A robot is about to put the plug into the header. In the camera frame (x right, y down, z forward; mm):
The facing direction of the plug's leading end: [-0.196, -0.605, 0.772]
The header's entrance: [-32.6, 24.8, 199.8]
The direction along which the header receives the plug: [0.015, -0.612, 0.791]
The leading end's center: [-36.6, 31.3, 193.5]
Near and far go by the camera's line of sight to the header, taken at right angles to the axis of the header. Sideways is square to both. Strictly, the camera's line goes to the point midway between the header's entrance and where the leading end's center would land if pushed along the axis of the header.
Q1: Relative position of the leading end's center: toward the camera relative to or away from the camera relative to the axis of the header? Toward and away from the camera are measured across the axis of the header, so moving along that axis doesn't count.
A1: away
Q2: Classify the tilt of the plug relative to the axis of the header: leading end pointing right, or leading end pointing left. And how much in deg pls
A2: 12 deg left
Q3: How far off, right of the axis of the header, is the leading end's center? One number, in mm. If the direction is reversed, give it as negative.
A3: -3.4
